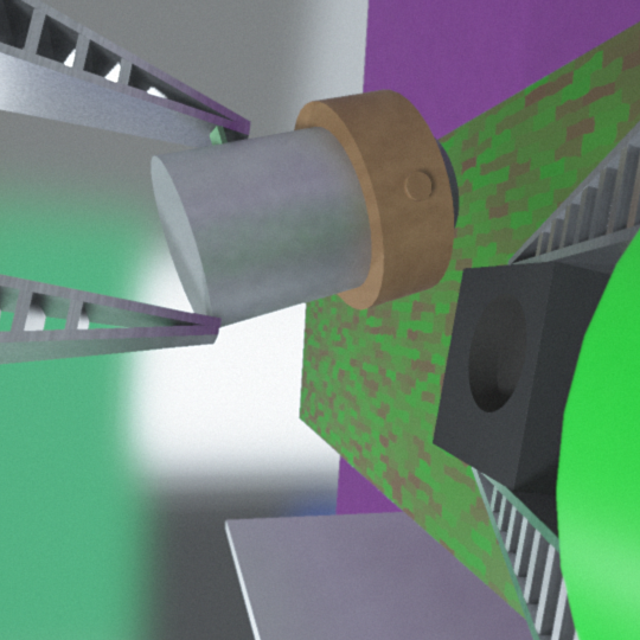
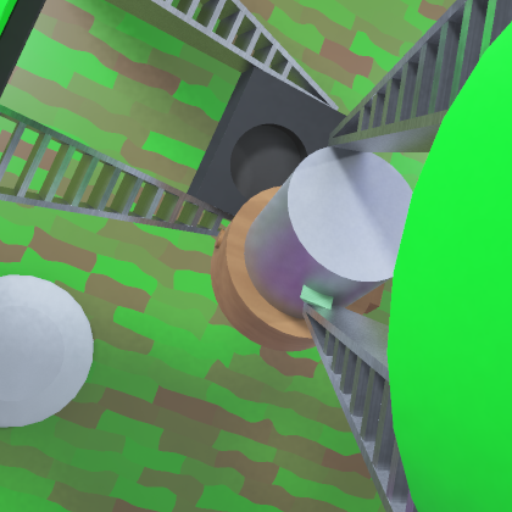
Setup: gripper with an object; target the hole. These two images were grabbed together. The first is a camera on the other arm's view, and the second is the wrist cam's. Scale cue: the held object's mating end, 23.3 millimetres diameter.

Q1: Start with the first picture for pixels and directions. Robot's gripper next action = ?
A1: Tilt the object's tail end 25° toward the top of the picture and 11° to the far side, pivoting on its leading end. Move the object 29.5 mm toward the bottom of the picture and 14.2 mm to the near side. Then slide it straight in.
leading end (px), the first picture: (429, 187)
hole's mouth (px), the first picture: (495, 352)
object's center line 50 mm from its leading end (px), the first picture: (183, 246)
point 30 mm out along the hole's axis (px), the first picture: (350, 327)
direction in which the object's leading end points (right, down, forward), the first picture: [0.86, -0.30, 0.42]
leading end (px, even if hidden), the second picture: (274, 285)
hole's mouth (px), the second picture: (270, 165)
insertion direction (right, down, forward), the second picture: [-0.28, -0.09, 0.96]
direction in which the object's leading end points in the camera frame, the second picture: [-0.32, 0.37, 0.87]
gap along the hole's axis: 16.1 mm
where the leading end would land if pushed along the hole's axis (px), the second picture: (258, 276)
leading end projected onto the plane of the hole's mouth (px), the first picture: (498, 205)
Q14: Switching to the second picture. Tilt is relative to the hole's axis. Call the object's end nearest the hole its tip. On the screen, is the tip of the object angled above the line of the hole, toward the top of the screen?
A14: No
